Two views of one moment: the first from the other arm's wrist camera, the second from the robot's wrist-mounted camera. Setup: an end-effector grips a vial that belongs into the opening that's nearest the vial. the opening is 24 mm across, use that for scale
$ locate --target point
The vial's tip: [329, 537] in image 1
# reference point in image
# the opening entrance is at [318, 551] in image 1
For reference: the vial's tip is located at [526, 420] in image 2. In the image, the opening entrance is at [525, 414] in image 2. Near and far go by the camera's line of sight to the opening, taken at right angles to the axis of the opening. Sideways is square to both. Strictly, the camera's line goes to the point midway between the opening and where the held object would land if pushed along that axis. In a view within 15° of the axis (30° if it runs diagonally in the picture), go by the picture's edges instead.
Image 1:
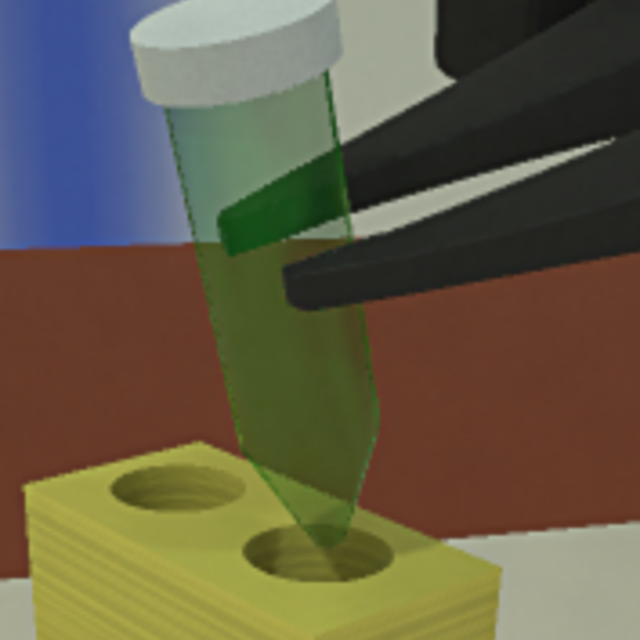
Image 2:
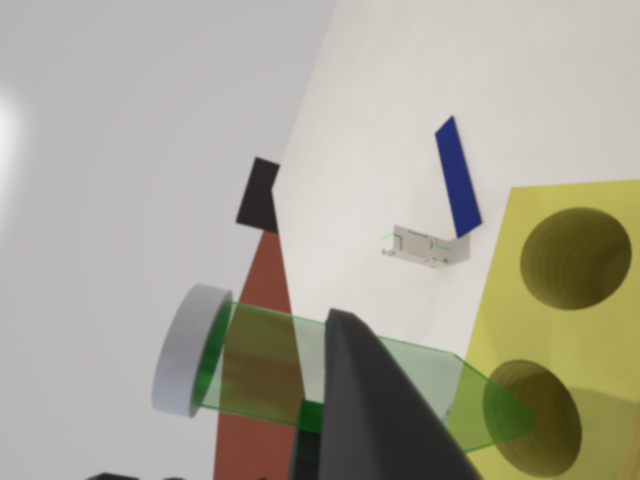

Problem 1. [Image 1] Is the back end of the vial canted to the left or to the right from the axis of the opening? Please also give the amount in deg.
left, 11°

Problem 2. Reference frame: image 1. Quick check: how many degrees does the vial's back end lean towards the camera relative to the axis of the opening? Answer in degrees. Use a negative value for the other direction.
11

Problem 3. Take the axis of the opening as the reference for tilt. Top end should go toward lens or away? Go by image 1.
away

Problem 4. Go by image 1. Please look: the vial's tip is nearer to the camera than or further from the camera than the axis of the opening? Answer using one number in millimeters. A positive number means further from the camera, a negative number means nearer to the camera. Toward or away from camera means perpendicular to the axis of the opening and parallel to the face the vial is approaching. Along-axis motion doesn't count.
1.1

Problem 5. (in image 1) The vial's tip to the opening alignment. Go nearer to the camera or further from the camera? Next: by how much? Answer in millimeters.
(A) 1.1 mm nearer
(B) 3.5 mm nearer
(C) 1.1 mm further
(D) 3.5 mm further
A

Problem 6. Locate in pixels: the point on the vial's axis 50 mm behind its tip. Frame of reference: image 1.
[271, 226]

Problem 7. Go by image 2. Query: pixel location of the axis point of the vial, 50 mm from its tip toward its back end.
[306, 371]

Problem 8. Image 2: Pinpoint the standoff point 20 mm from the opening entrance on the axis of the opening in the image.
[457, 407]

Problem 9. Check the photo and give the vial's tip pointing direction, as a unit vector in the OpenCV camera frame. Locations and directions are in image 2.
[0.97, 0.24, 0.06]

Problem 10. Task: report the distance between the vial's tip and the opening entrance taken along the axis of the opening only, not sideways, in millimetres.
2.0 mm

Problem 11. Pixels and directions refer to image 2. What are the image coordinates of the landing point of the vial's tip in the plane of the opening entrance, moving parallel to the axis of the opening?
[532, 421]

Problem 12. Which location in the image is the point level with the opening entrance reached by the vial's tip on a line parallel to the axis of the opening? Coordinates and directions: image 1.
[328, 549]
